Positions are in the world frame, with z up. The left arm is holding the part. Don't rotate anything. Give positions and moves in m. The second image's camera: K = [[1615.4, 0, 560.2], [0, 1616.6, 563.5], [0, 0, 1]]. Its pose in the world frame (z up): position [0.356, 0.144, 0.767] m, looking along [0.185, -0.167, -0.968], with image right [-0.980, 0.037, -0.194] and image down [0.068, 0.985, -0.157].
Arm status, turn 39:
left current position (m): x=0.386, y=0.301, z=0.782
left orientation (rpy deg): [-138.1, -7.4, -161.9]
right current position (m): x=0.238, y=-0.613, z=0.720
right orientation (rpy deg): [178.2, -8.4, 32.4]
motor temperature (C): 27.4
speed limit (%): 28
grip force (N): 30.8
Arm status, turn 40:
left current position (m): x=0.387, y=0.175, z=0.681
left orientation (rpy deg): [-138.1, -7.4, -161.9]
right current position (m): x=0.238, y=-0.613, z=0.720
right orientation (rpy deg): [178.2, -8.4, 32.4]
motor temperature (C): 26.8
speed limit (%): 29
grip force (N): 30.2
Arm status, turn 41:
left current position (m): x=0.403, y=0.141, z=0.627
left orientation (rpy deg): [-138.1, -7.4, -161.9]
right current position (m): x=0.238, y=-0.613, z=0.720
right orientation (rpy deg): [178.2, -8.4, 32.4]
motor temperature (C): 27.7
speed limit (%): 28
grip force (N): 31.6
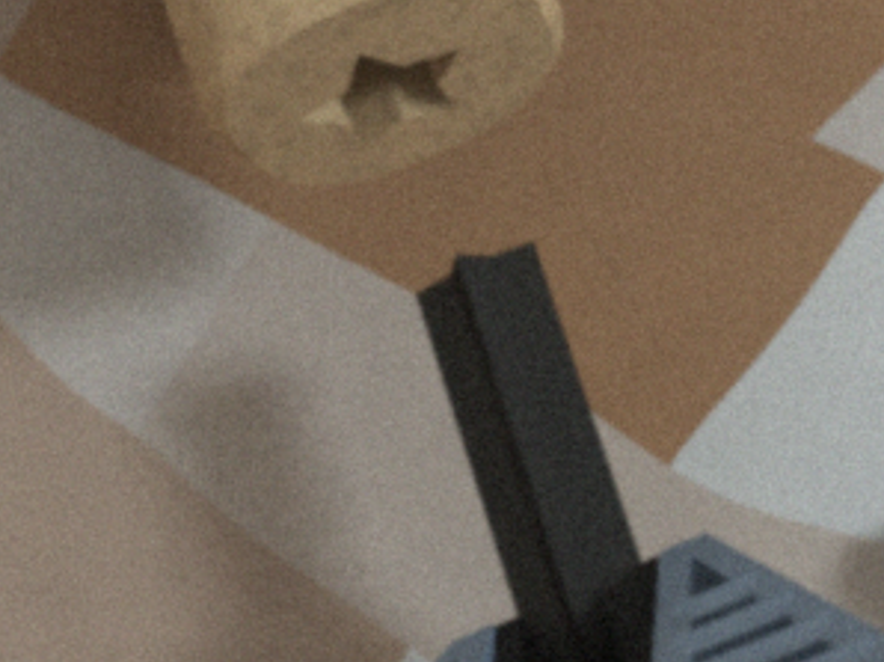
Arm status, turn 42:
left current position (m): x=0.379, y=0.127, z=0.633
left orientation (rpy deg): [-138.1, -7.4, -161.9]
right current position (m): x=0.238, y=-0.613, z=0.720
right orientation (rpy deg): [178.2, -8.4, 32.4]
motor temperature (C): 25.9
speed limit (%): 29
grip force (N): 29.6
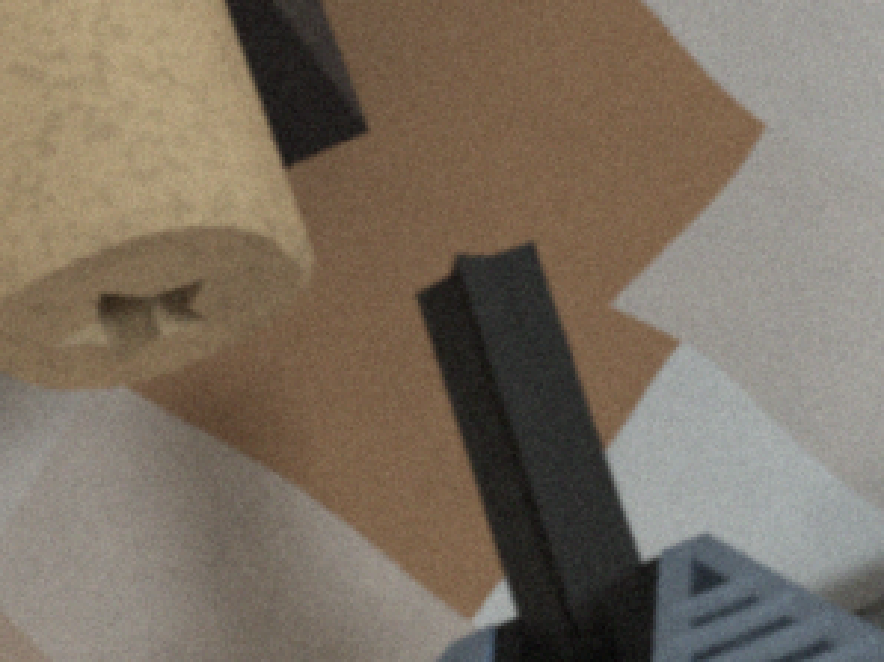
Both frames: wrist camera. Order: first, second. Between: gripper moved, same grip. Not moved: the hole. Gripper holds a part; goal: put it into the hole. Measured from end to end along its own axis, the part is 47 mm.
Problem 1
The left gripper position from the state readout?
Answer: x=0.379, y=0.127, z=0.633
